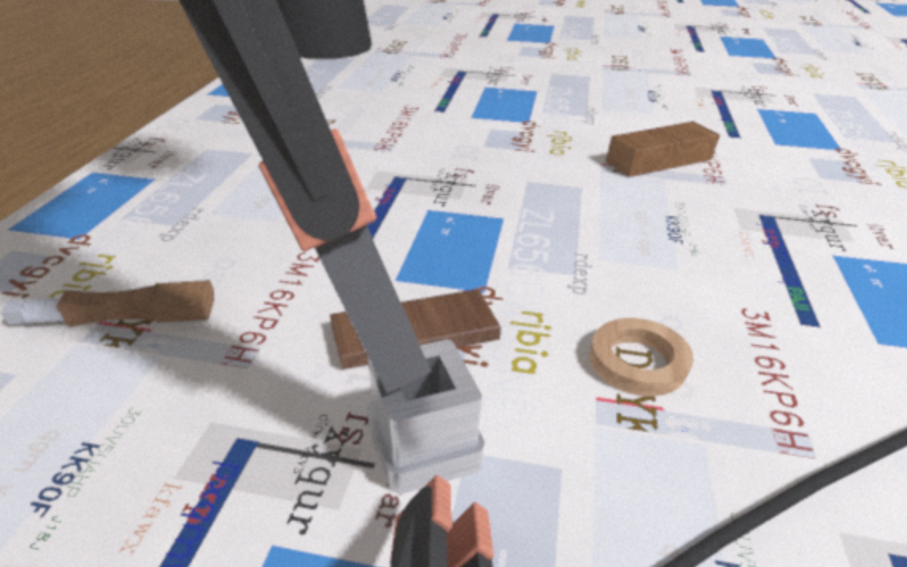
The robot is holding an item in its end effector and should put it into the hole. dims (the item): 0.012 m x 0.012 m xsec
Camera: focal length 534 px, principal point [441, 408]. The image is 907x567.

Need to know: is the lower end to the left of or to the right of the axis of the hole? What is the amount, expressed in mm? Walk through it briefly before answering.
Lower end at [404, 374], hole at [423, 377]
Gap along the axis ≈ 3.9 mm
Pushed straight in, it lands at [404, 385]
Its miss has a component of 19.0 px left
Scale that way ≈ 3.85 px/mm
Offset = 19.0 / 3.85 = 4.9 mm
=> 4.9 mm left
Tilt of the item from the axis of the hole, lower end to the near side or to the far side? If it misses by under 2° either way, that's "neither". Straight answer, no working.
near side
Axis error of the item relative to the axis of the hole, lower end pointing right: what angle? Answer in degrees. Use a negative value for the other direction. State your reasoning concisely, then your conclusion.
Lower end at [404, 374]
30 mm back along its center line: [351, 263]
If it were straight, that would be at [397, 272]
The difference has a component of 48.4 px left
At about 4.6 px/mm, that's 48.4 / 4.6 = 10.5 mm
Its tail end leans asin(10.5 / 30) = 20° that way, so its lower end points right
=> 20
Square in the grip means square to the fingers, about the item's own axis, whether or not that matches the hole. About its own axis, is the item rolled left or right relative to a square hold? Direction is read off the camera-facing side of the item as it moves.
right
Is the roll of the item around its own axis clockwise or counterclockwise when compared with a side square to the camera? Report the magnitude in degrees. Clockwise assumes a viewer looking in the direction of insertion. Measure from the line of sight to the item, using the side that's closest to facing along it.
4° counterclockwise
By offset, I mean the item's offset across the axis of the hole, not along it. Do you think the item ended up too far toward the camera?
Yes
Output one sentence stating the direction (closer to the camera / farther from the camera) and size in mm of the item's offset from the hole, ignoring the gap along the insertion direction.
The item is 2.6 mm closer to the camera.
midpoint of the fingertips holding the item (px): [338, 228]
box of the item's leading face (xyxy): [378, 356, 431, 393]
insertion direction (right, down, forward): [-0.01, 0.67, 0.74]
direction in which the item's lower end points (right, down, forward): [0.36, 0.81, 0.47]
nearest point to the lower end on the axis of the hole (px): [423, 366]
